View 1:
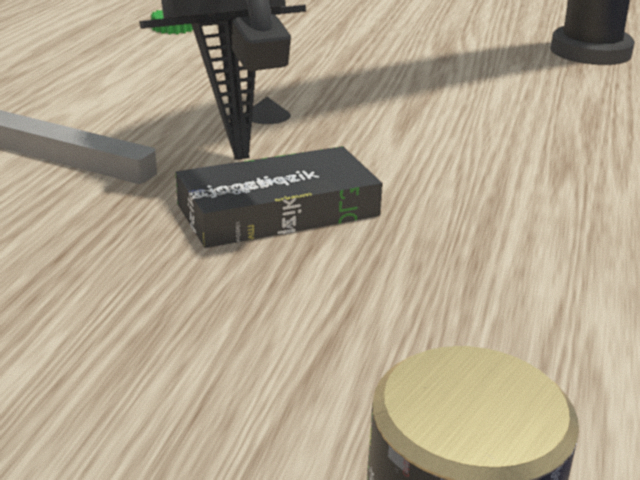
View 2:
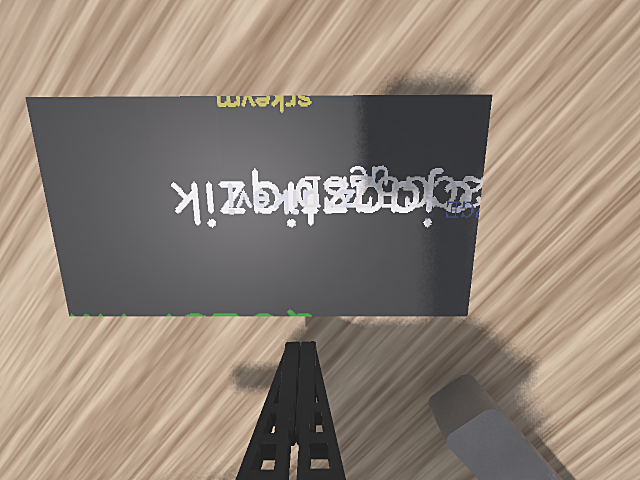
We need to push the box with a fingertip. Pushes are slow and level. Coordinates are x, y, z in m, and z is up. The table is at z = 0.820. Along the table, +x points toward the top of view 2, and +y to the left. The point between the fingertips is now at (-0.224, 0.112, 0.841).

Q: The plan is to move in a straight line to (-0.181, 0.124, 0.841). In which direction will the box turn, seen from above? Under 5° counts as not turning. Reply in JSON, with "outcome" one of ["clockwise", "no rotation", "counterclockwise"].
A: {"outcome": "no rotation"}

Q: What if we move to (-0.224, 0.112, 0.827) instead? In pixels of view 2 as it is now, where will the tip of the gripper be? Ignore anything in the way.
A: (303, 328)

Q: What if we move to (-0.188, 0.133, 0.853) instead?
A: (227, 262)

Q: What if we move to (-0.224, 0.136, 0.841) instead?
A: (237, 347)

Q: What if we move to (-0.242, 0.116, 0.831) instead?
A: (293, 372)
